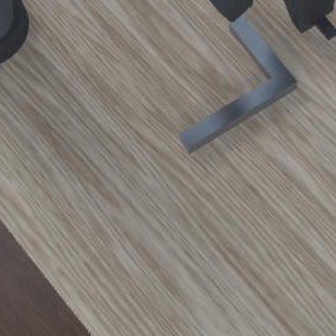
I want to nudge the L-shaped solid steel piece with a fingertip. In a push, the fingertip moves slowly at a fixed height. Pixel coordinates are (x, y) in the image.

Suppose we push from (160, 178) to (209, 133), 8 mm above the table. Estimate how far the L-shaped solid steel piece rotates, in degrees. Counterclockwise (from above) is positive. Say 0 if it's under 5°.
0
